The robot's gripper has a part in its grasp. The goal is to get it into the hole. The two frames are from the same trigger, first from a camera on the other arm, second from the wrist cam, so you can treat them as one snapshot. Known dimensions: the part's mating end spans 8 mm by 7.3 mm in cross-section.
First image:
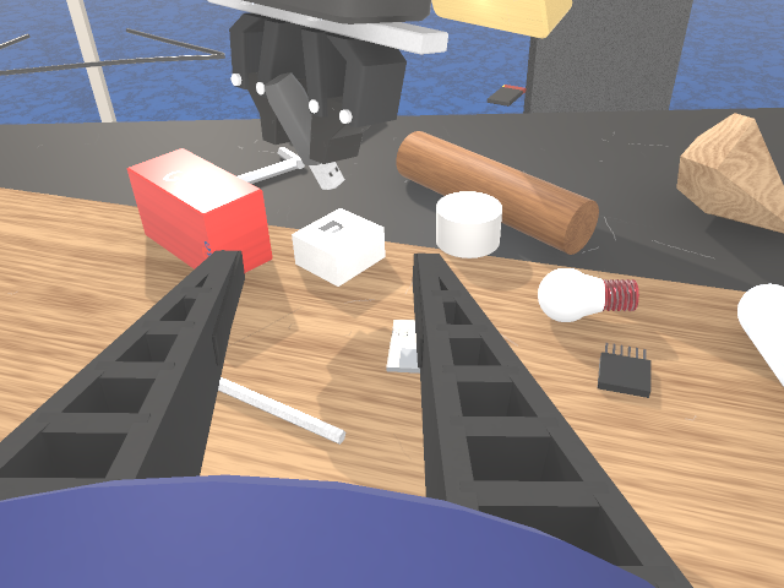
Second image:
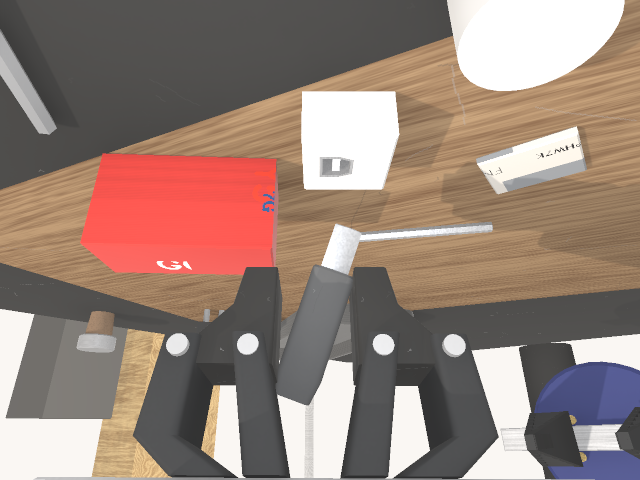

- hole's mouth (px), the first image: (332, 227)
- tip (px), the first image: (334, 184)
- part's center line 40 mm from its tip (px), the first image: (284, 92)
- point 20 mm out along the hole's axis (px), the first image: (328, 184)
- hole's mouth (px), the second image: (336, 167)
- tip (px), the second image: (348, 230)
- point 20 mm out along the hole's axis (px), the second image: (337, 229)
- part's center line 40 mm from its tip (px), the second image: (299, 376)
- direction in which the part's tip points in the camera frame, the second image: [0.33, -0.93, 0.17]
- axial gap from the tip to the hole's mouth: 20.6 mm
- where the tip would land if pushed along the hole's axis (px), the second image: (346, 165)
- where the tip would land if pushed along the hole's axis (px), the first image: (338, 229)
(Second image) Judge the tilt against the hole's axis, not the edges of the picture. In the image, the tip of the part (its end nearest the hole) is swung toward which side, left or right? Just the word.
right
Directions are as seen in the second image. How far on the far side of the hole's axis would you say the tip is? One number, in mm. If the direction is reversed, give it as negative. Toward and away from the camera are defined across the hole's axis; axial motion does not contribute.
-0.6
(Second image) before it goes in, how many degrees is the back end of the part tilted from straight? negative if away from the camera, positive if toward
-13°
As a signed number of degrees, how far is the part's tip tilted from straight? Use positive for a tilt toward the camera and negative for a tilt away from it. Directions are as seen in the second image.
+13°
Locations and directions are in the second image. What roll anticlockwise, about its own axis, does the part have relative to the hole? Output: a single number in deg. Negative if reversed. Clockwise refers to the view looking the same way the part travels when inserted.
0
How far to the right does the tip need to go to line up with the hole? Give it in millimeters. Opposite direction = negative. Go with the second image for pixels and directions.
-3.0
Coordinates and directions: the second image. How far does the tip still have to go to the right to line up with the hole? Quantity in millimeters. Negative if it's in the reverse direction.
-3.0
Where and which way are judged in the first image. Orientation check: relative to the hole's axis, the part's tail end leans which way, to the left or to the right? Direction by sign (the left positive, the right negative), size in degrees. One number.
23
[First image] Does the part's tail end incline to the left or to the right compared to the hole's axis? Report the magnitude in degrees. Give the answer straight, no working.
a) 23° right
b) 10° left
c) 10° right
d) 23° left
d
